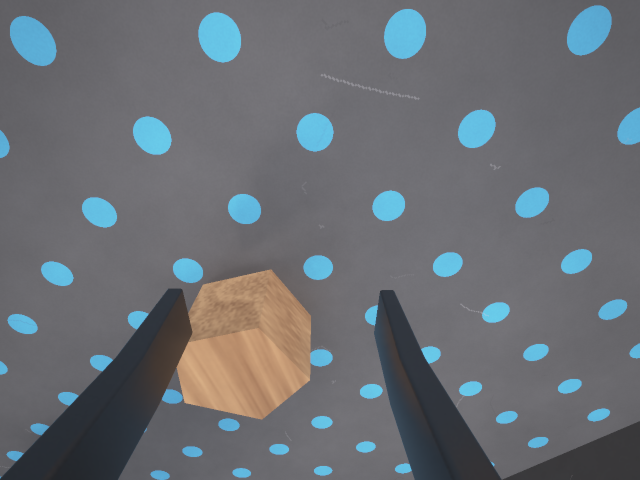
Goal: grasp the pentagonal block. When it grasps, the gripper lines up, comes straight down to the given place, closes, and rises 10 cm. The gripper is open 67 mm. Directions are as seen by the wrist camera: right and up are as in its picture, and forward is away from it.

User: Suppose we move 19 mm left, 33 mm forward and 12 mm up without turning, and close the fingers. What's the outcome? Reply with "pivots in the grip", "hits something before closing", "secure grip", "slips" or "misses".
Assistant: slips

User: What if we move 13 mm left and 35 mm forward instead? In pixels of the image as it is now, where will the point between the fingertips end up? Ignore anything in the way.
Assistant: (264, 295)

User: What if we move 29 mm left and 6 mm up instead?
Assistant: (201, 296)
